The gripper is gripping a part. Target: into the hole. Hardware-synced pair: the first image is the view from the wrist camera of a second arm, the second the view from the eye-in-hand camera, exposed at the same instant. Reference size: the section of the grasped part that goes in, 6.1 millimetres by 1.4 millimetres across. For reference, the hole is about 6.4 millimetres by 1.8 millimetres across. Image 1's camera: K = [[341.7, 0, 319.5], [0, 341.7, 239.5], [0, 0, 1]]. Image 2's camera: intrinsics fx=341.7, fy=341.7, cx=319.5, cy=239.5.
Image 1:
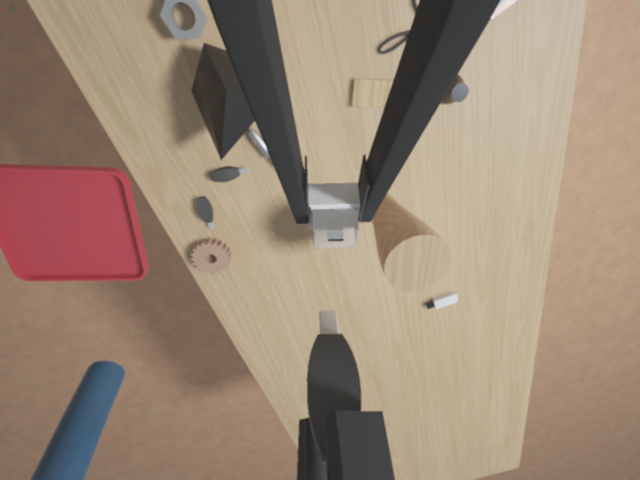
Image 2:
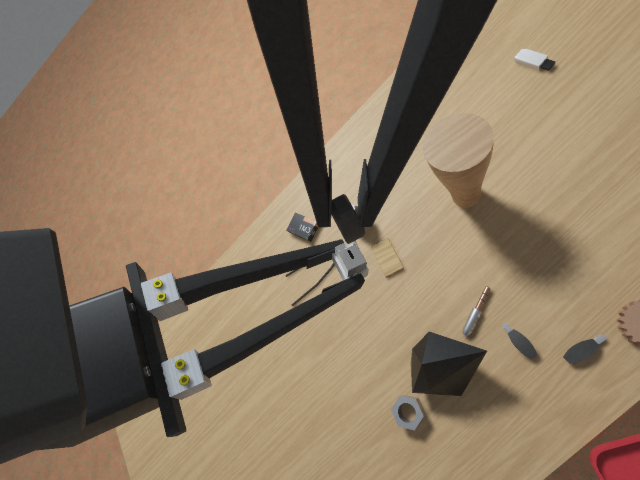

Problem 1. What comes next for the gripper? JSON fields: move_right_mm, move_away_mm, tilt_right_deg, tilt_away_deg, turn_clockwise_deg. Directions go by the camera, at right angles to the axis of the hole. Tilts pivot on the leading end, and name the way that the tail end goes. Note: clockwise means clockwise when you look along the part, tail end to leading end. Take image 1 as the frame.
{"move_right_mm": 4.4, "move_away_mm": 2.1, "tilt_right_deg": -1, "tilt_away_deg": 10, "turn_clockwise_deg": -1}
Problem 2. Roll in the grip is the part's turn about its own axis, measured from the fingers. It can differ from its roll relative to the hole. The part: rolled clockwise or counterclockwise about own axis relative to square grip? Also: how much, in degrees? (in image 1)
Counterclockwise, 24°
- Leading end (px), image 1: (327, 311)
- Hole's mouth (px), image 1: (335, 240)
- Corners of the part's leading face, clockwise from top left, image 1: (319, 310), (336, 310), (336, 312), (318, 312)
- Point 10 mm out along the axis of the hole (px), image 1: (337, 262)
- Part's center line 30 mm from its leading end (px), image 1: (333, 405)
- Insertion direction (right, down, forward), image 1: [-0.04, -0.82, 0.57]
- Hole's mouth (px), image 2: (350, 254)
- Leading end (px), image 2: (353, 240)
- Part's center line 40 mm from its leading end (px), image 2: (342, 207)
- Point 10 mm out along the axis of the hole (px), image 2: (351, 247)
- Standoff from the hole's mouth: 30.1 mm
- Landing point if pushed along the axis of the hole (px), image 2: (351, 262)
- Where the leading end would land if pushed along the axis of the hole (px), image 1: (324, 237)
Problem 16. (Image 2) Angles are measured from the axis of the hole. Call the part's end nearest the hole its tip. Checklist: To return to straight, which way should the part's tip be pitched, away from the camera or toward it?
The tip should be pitched 5° toward the camera.
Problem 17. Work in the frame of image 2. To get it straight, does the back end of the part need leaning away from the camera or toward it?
Away from the camera
